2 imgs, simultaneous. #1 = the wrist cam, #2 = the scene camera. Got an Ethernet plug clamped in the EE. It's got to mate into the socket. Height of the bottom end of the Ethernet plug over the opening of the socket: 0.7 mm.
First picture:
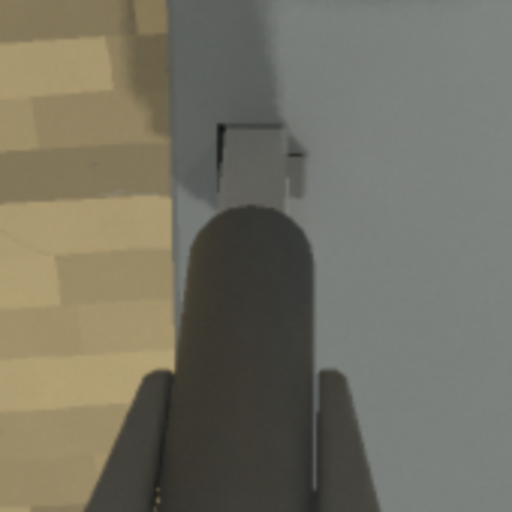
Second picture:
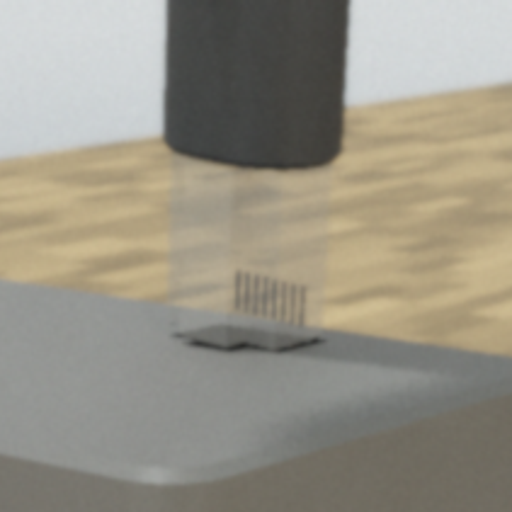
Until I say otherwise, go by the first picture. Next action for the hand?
Swing the Ethernet plug's rear end 5° farther from the camera, pivoting on its tip. Move the Ethernet plug 1 mm left. Then slide it straight in.
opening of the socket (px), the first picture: [249, 175]
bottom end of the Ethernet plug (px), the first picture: [257, 178]
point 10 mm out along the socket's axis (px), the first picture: [241, 246]
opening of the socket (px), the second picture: [249, 338]
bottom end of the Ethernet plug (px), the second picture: [244, 331]
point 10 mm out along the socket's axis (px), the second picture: [249, 218]
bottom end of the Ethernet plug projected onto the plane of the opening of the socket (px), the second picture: [244, 339]
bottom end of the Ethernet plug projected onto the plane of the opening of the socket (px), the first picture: [257, 173]
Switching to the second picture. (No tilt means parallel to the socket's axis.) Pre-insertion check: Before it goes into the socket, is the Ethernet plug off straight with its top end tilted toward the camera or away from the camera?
Its top end is tilted 5° toward the camera.
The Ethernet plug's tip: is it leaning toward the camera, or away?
away
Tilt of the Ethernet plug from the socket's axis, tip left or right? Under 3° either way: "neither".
neither
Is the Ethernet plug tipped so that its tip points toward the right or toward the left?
Its tip points toward the left.
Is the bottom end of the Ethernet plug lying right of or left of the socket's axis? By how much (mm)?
0 mm
